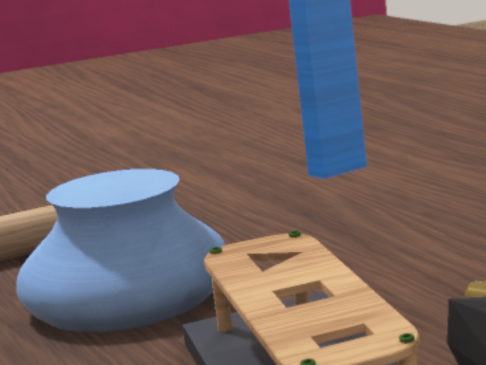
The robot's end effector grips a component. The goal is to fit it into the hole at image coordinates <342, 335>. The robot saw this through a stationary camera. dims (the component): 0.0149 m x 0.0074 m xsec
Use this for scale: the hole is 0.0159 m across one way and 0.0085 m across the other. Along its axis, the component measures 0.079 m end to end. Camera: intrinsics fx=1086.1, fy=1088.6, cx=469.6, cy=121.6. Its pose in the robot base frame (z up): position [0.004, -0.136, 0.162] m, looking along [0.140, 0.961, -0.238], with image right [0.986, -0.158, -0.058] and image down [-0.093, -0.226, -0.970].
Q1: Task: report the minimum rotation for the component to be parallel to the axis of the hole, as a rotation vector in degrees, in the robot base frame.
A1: [3, 1, 0]
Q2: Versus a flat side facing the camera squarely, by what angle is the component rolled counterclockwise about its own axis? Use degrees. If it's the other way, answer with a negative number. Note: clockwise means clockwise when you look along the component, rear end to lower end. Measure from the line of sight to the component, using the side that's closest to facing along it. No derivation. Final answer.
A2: 36
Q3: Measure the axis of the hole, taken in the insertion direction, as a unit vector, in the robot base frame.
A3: [0.00, 0.00, -1.00]
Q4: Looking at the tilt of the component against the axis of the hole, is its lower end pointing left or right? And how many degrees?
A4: right, 1°
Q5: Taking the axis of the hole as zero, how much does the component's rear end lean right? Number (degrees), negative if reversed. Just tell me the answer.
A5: -1
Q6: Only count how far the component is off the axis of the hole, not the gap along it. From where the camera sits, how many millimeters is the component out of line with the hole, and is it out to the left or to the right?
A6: 2.8 mm, to the right
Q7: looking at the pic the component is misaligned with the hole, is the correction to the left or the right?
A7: to the left
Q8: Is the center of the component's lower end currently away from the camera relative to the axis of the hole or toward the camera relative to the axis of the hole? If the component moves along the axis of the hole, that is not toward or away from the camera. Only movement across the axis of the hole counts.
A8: away
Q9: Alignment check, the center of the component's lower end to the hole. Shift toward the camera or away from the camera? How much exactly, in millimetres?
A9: toward, 13.3 mm
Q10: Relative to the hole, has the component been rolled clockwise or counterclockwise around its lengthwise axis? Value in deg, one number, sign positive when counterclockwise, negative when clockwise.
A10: 18
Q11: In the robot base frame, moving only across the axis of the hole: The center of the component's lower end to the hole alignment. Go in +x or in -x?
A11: -x
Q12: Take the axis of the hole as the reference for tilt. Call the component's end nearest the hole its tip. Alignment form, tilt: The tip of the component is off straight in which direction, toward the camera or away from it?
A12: The tip is off straight by 3° toward the camera.
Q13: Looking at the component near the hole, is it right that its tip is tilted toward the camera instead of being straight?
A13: Yes
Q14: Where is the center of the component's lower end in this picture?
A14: [337, 171]
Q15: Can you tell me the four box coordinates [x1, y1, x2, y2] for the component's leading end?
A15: [308, 163, 367, 179]
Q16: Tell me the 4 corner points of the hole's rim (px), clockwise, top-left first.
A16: [310, 336], [364, 323], [375, 334], [320, 348]
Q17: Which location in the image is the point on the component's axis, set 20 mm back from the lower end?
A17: [330, 100]
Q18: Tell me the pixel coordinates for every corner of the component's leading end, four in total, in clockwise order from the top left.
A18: [308, 175], [350, 163], [367, 166], [324, 179]
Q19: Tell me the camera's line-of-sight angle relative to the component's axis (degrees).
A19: 77°
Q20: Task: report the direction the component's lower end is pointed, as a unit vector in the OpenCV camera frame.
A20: [0.08, 0.98, 0.20]
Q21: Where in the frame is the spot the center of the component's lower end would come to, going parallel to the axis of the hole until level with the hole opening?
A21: [351, 315]
